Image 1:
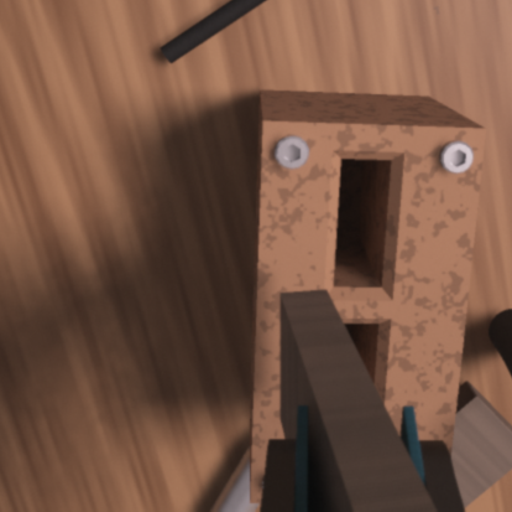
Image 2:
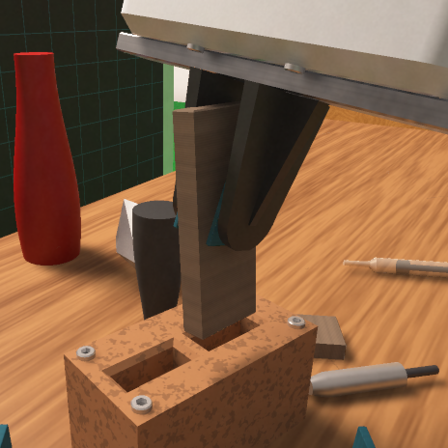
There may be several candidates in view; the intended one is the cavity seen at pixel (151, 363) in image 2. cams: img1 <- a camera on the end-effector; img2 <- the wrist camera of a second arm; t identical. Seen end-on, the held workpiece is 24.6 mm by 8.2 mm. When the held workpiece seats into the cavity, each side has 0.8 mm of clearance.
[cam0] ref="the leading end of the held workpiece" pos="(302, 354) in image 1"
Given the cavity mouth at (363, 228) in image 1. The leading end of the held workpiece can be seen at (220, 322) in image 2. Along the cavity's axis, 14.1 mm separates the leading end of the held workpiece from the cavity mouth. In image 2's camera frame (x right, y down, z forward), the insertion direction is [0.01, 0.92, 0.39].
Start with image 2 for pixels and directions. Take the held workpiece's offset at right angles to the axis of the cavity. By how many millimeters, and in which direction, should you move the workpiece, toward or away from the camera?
3.6 mm toward the camera
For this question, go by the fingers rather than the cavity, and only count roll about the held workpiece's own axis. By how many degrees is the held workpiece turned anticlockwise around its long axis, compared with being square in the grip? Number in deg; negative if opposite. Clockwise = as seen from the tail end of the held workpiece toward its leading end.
0
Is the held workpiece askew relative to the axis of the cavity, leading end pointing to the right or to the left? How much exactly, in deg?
4 degrees right
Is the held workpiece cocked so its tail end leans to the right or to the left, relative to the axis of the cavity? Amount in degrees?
4 degrees left
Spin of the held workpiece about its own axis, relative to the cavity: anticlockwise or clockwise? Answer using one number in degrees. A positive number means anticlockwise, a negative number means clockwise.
2
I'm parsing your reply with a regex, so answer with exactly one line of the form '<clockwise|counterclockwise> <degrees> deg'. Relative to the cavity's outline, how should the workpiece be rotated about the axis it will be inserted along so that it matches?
clockwise 2 deg
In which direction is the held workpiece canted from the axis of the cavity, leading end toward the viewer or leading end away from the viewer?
toward
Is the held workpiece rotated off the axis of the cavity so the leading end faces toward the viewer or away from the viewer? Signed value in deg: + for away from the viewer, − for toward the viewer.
-5
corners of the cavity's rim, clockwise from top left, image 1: (342, 161), (393, 162), (383, 291), (334, 291)
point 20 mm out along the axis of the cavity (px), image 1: (382, 267)
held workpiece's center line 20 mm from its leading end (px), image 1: (326, 422)
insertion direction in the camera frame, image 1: [-0.09, -0.22, 0.97]
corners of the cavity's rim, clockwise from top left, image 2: (109, 371), (173, 341), (191, 355), (127, 387)
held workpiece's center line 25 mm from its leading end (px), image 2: (218, 248)
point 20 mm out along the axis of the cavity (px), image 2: (151, 310)
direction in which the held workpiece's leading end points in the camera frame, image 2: [0.06, 0.95, 0.32]
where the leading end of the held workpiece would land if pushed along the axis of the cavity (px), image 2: (218, 359)
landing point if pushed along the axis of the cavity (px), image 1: (297, 317)
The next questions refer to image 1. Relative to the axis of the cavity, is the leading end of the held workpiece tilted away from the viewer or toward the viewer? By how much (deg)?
2 degrees toward
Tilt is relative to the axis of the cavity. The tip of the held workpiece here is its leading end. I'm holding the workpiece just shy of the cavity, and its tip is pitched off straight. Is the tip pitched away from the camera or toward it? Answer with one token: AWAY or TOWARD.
TOWARD
